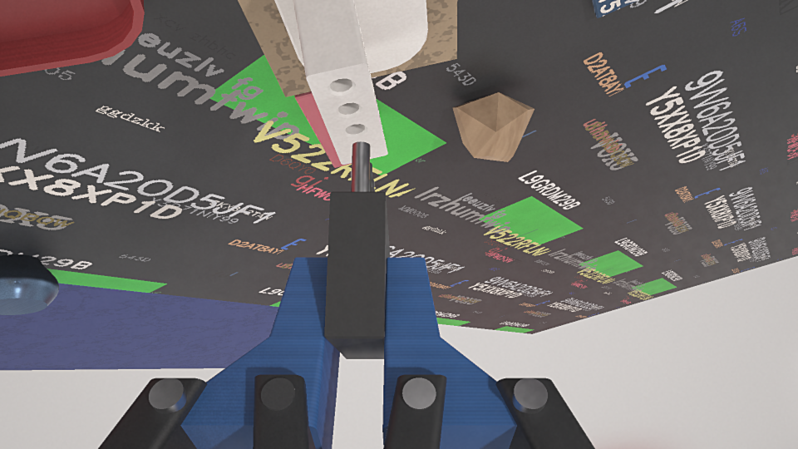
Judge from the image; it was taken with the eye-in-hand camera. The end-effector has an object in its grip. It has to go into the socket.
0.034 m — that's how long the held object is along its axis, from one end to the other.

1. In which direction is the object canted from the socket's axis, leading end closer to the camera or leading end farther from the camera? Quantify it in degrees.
closer, 2.6°
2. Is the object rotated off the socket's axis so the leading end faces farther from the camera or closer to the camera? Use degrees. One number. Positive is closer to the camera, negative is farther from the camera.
2.6
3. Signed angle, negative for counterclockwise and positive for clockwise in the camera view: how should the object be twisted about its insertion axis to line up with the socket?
-4.6°
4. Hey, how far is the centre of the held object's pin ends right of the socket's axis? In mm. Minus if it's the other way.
0.5
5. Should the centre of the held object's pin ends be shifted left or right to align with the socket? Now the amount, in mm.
left, 0.5 mm
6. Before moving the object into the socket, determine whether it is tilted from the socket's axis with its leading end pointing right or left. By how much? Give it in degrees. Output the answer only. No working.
right, 11.6°
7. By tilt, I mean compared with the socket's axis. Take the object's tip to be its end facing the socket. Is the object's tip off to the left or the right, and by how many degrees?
The right, 11.6°
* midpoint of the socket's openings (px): (352, 121)
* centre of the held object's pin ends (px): (365, 173)
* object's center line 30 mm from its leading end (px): (362, 326)
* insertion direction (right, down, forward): [-0.20, -0.92, 0.34]
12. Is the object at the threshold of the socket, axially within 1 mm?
no
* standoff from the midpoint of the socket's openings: 12.0 mm
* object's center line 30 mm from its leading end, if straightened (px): (395, 322)
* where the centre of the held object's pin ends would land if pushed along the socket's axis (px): (354, 120)
